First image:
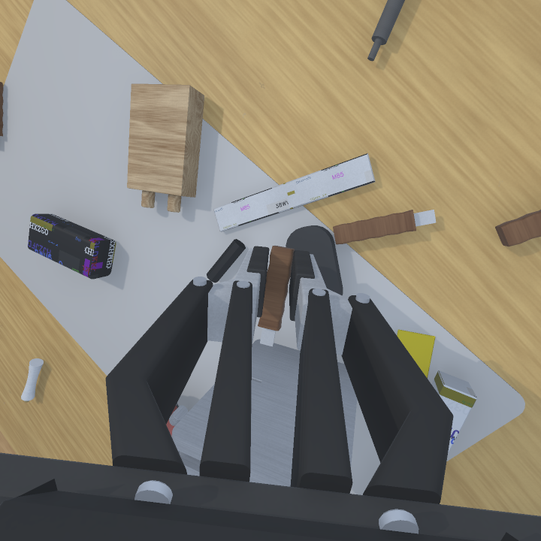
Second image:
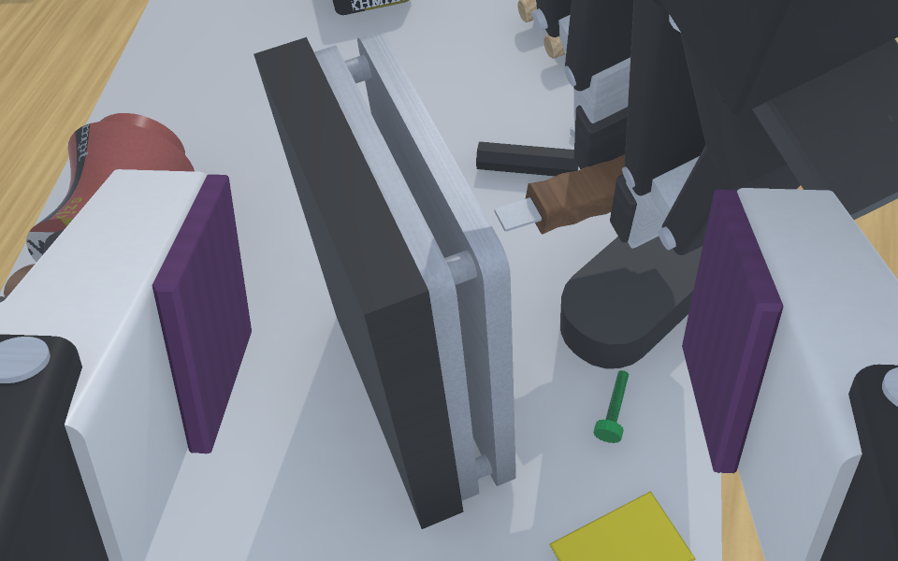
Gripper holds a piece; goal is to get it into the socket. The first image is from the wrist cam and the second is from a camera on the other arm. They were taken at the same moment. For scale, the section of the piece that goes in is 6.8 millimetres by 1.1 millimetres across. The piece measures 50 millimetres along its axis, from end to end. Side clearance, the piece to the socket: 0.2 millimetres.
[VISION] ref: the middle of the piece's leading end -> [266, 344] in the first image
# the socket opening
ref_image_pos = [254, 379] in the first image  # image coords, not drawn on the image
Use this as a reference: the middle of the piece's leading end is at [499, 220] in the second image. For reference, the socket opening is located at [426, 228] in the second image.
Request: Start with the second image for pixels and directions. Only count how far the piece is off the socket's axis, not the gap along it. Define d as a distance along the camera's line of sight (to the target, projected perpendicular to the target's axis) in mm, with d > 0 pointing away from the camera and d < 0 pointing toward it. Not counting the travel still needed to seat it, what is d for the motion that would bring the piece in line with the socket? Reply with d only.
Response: -2.4

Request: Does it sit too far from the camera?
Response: Yes.

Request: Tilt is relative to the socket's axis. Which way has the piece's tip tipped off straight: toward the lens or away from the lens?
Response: Toward the lens, by 5°.

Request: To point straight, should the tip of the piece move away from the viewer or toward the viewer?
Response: away

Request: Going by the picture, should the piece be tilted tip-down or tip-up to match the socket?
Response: tip-down

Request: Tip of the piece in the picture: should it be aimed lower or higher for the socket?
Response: lower

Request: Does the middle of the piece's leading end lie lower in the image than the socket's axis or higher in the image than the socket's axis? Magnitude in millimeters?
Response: 4.2 mm lower

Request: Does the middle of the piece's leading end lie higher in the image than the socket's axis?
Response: No

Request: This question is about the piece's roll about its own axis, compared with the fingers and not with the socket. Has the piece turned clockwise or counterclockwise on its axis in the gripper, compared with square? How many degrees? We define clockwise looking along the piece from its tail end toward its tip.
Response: 12° clockwise
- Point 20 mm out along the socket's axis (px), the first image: [260, 343]
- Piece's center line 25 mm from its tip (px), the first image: [274, 297]
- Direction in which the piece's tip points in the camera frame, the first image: [-0.17, 0.98, 0.12]
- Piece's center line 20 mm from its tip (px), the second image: [572, 197]
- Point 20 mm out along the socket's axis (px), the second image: [503, 200]
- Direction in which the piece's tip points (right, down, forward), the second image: [-0.92, 0.30, -0.24]
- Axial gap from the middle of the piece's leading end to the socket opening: 18.1 mm
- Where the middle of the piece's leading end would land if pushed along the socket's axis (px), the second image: [431, 245]
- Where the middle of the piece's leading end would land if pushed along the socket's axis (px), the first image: [261, 376]

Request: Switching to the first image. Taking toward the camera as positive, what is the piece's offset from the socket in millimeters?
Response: -3.8 mm
